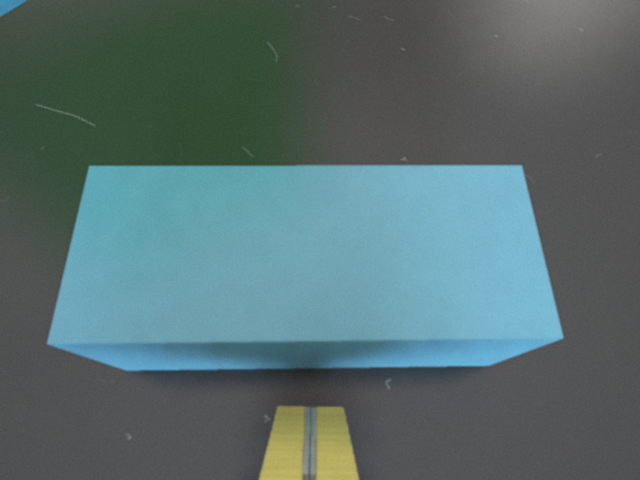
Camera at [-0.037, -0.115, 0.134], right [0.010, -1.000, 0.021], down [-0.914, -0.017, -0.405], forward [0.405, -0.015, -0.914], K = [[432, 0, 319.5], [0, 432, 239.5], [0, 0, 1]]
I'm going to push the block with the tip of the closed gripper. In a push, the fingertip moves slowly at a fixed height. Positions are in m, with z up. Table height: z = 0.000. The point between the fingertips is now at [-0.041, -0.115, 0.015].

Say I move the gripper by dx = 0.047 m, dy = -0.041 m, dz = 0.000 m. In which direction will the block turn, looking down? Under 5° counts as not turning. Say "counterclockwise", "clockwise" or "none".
counterclockwise

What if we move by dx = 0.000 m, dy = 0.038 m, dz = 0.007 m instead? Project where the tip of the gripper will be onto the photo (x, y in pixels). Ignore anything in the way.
[145, 449]
